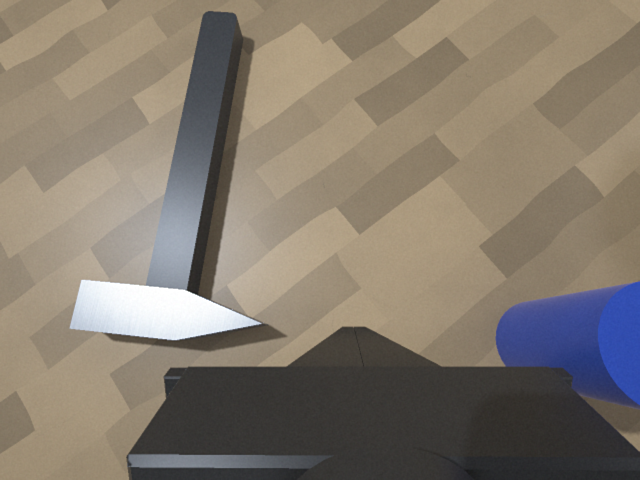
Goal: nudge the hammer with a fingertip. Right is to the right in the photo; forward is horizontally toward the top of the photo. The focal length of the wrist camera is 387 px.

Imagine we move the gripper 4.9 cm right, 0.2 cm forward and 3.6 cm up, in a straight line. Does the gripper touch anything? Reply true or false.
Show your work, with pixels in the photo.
Path of the gripper's tip: [353, 332] to [503, 326]
Height above the table: 1.3 cm to 4.9 cm
After 1.0 cm, the body of the gripper hits the plastic cylinder at [604, 368].
Answer: true

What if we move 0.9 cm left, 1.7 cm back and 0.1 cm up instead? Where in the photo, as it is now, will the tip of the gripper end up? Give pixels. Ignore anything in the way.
[332, 373]

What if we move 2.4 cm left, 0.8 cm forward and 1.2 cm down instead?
[300, 315]

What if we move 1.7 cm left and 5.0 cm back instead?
[314, 459]

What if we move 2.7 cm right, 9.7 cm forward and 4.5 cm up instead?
[425, 67]

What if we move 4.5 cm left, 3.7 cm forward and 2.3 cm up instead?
[241, 235]

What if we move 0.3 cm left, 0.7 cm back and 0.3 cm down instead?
[345, 348]
